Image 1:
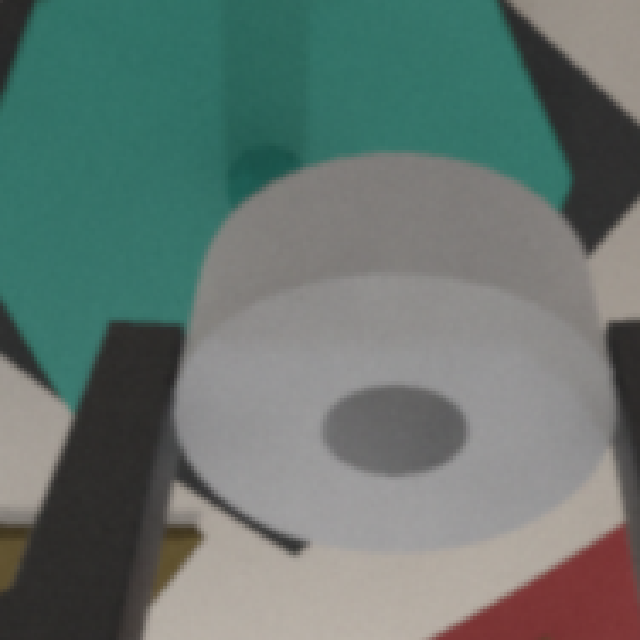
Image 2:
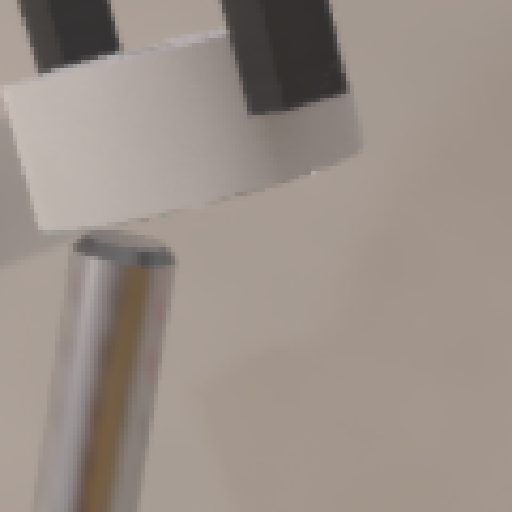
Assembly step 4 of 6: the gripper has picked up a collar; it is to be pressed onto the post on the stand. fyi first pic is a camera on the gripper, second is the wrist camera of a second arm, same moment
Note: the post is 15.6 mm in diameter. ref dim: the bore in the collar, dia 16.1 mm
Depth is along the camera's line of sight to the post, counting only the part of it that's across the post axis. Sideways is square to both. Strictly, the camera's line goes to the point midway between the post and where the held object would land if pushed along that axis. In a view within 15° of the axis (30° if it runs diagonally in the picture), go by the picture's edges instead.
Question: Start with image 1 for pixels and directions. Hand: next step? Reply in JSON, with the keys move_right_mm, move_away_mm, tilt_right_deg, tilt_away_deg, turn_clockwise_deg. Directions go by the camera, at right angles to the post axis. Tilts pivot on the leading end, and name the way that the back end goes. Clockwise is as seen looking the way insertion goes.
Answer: {"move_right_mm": -8.6, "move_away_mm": 5.2, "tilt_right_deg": 20, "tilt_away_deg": -12, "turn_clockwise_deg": 0}
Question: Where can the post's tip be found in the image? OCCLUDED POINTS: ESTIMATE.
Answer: [336, 337]
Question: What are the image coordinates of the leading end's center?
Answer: [396, 307]
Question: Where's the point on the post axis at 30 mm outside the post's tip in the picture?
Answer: [389, 448]
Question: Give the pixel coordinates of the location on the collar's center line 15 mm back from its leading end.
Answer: [395, 393]
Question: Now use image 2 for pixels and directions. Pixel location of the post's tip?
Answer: [126, 239]
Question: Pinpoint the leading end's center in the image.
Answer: [204, 186]
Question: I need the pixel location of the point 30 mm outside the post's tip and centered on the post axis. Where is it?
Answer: [157, 36]
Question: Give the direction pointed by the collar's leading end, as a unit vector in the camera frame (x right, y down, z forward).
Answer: [0.24, 0.96, 0.11]
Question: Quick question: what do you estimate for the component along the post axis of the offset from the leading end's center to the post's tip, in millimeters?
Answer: 9.6
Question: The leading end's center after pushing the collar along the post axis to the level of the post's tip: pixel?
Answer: [194, 250]
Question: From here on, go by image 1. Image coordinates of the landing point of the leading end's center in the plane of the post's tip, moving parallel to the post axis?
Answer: [378, 278]
